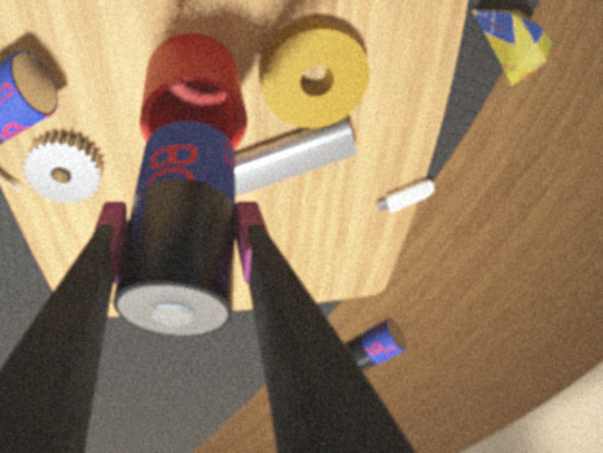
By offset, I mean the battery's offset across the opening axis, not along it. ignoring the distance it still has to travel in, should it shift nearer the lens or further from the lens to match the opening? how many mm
nearer the lens, 1.8 mm

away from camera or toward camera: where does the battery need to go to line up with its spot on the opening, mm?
toward camera, 1.8 mm

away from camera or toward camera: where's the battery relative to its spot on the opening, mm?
away from camera, 1.8 mm

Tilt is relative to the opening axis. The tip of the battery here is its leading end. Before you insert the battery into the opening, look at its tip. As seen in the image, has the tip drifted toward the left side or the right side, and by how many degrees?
The right side, 5 degrees

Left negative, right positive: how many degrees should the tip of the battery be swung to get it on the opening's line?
-5°

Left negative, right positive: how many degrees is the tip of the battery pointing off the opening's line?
5°

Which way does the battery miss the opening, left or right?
left

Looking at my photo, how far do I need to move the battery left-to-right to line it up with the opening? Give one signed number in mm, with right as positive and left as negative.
+1.9 mm

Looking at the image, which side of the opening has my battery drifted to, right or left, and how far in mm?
Left, 1.9 mm

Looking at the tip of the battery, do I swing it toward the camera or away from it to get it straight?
Away

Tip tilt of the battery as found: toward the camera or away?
As found, the tip is tilted 6° toward the camera.
